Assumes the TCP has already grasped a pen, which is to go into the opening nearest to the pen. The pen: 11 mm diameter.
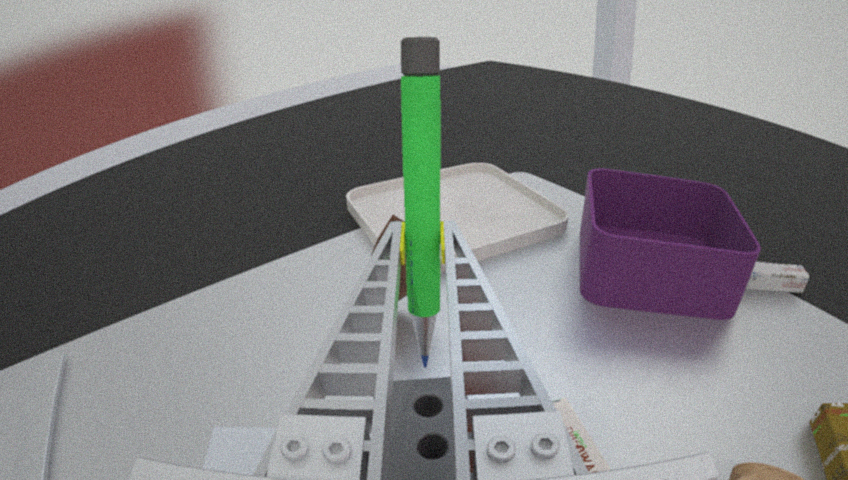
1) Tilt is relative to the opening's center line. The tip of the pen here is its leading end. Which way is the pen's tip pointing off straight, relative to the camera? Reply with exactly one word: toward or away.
toward
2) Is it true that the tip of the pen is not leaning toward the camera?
No
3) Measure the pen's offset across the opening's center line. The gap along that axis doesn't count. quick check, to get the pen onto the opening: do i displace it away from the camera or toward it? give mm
away from the camera, 3.1 mm
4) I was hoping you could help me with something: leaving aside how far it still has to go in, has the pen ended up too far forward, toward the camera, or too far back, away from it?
forward
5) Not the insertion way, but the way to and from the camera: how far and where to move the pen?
3.1 mm farther from the camera
